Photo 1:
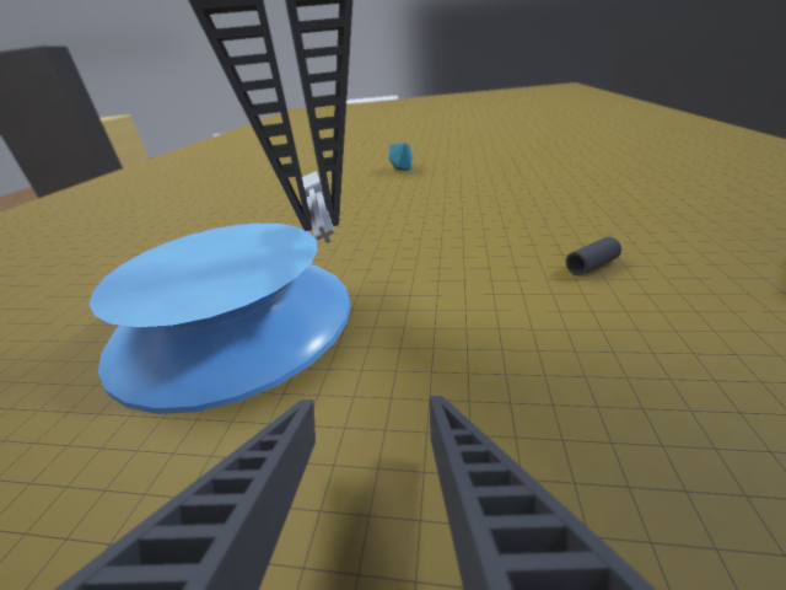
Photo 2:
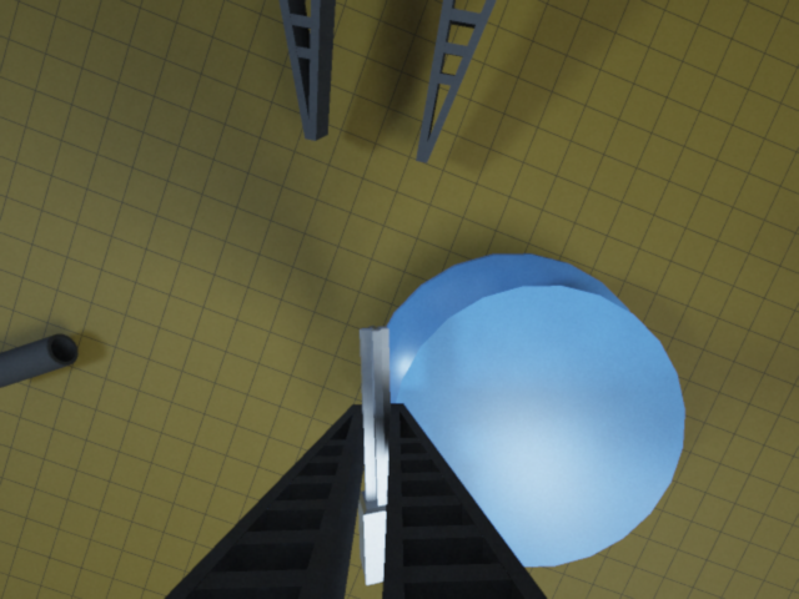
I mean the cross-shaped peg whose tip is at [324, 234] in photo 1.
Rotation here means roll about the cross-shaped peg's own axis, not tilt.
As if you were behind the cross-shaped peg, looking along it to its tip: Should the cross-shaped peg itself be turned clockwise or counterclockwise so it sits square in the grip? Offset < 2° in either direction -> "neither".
Counterclockwise
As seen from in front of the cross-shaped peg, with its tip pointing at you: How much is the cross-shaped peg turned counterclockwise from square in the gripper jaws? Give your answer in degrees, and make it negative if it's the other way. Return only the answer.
14.5
